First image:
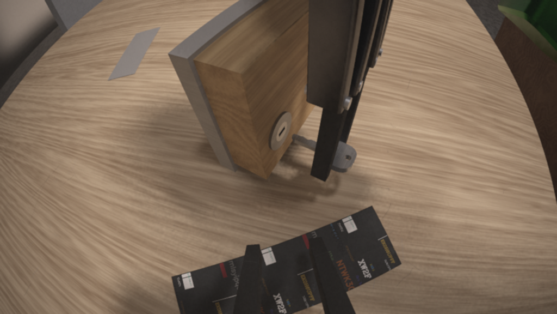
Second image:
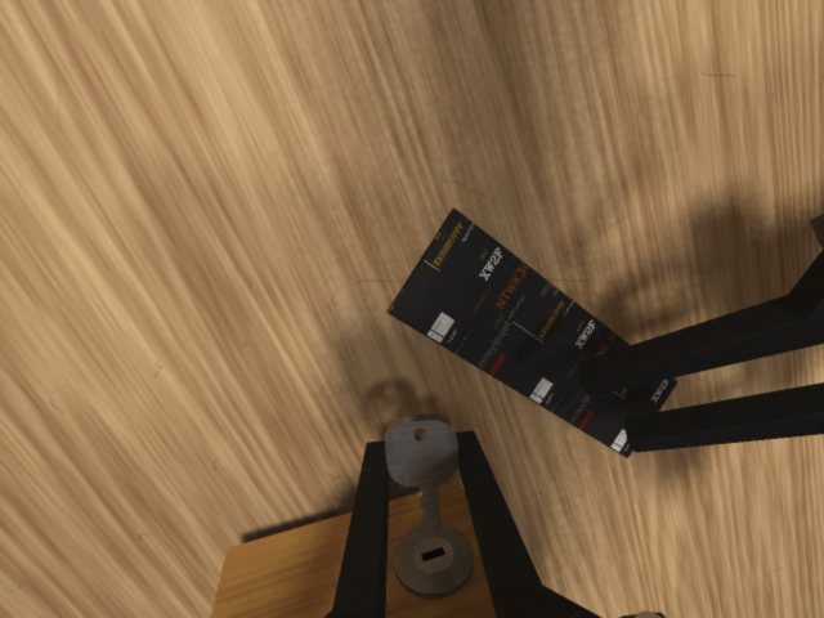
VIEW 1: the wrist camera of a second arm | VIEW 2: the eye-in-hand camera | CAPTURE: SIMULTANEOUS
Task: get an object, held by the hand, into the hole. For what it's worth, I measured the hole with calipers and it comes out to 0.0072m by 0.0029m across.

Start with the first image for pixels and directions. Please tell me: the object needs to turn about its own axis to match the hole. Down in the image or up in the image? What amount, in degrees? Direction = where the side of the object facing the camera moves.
Down, 14°
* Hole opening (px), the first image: (281, 131)
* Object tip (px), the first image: (292, 136)
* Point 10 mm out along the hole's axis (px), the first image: (296, 137)
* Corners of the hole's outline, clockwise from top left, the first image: (284, 125), (284, 128), (279, 137), (278, 134)
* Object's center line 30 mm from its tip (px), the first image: (339, 156)
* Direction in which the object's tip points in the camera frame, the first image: [-0.86, -0.40, 0.32]
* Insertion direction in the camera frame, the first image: [-0.86, -0.40, 0.32]
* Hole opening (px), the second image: (433, 554)
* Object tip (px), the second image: (431, 534)
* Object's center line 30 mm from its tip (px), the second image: (421, 447)
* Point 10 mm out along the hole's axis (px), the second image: (430, 527)
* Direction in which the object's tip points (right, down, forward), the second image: [0.10, 0.97, 0.23]
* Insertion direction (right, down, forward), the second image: [0.10, 0.97, 0.23]
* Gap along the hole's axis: 7.5 mm
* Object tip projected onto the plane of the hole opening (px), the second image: (433, 554)
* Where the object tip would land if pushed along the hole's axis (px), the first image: (281, 131)
